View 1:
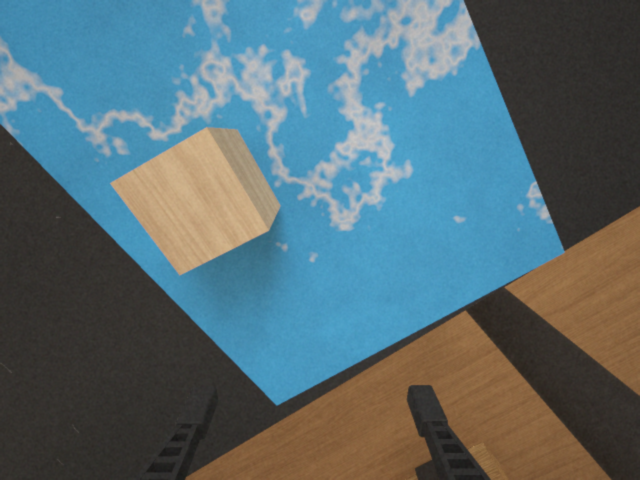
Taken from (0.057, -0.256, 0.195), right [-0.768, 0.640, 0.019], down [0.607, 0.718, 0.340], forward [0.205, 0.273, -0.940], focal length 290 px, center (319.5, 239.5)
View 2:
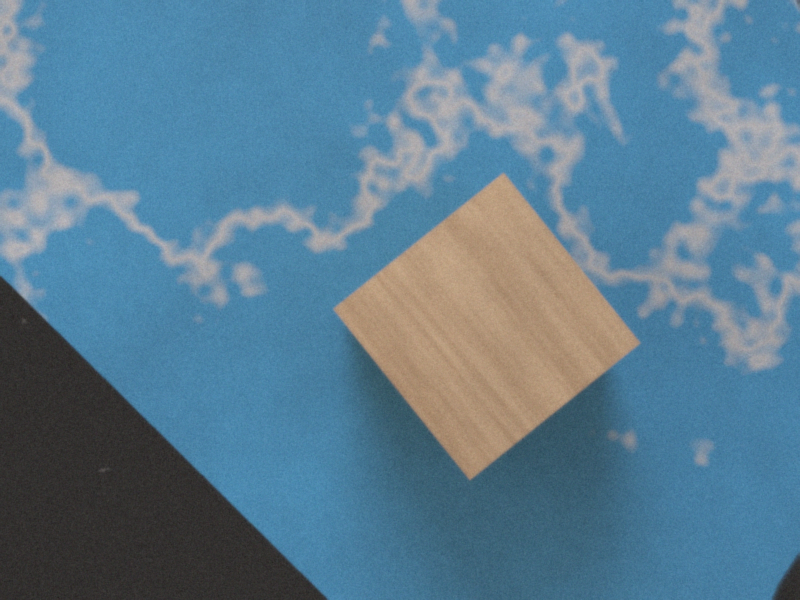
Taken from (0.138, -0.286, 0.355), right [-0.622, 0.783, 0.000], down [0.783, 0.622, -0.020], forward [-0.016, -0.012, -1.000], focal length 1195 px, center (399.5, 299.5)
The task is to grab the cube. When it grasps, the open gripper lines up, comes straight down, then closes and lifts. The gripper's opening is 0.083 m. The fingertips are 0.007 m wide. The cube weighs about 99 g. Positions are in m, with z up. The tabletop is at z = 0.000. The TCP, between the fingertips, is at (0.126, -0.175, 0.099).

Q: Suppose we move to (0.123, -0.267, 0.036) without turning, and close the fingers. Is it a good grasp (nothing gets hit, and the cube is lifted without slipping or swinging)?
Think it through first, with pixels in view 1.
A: Open fingertips: (134, 198) and (285, 199)
Their height above the table: 0.036 m
Way in: clear.
The fingers overlap it by 0.019 m from their tips.
Width at the pads: 0.064 m
Once gripped, the pads press on it about 25° from head-on.
Weight: about 99 g
Center of mass: (210, 196), 0.002 m horizontally from the middle of where it's gripped
The pads can hold that.
Answer: Yes

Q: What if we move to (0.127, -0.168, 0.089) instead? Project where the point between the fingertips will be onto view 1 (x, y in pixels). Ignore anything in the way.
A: (320, 385)

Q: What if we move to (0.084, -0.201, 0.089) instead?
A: (350, 284)

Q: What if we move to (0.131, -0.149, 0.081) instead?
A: (337, 397)

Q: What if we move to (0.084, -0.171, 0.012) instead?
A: (364, 260)

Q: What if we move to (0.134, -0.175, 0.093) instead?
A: (300, 390)

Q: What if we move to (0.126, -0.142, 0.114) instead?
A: (364, 469)

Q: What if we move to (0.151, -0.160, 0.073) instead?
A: (296, 392)
